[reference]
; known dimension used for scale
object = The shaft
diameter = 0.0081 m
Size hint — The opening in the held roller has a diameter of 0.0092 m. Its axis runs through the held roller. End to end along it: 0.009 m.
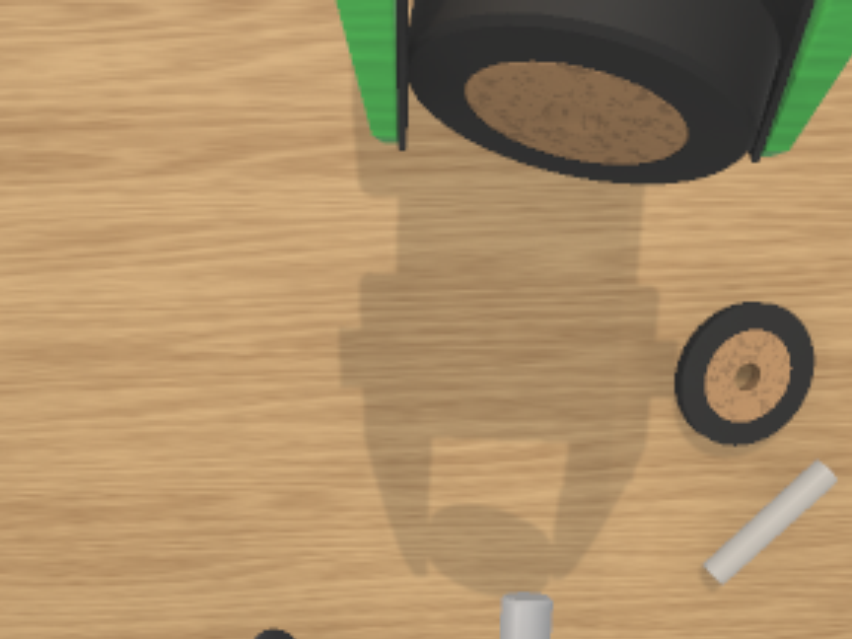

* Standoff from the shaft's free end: 64 mm
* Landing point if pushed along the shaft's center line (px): (544, 595)
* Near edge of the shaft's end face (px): (526, 601)
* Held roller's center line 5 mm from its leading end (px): (585, 74)
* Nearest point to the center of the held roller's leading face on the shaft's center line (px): (554, 115)

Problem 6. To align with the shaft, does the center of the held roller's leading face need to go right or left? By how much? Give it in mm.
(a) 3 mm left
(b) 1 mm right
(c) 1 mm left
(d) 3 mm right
a
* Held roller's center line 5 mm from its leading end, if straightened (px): (577, 73)
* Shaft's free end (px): (527, 596)

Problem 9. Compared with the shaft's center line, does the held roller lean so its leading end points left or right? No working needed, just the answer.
Left

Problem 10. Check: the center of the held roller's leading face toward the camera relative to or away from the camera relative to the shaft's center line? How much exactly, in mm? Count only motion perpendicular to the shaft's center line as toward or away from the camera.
Hard to tell from this view: somewhere between 2 mm toward and 9 mm away. I'd look again from closer, or from another side.
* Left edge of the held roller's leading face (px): (404, 84)

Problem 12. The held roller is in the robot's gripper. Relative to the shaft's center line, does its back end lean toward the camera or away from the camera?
Away

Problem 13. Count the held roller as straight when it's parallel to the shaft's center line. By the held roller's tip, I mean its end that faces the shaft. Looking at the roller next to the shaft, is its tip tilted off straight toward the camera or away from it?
Its tip is tilted off toward the camera.
